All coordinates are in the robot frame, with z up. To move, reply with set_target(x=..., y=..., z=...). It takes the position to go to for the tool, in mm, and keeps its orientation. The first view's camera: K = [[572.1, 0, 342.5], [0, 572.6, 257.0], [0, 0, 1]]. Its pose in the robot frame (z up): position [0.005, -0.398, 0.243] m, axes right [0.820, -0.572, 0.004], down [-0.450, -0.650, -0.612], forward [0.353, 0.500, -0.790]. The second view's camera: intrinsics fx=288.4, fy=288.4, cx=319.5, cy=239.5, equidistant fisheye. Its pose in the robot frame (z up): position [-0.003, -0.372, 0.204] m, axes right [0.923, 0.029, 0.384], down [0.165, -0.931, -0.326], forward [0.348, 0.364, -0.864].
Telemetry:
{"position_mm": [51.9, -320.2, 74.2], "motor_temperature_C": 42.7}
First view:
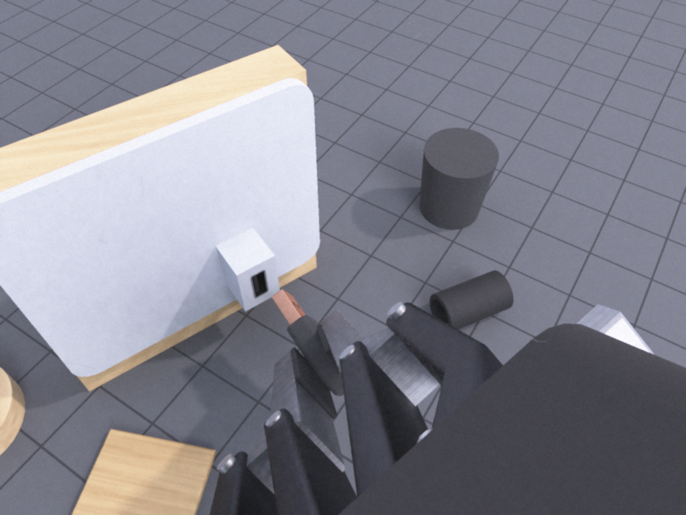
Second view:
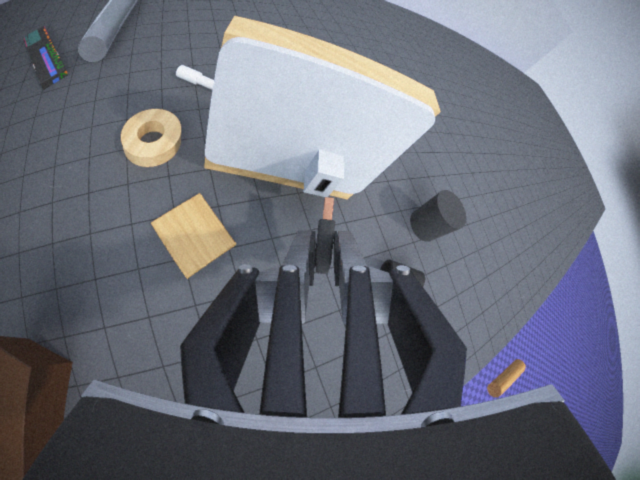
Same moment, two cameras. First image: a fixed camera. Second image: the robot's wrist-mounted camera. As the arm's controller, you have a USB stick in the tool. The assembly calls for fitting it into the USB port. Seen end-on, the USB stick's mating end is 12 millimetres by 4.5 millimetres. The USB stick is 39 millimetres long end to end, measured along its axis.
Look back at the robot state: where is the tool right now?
[51.9, -320.2, 74.2]
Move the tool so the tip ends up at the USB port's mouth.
set_target(x=48.1, y=-311.4, z=73.9)
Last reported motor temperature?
42.7 C
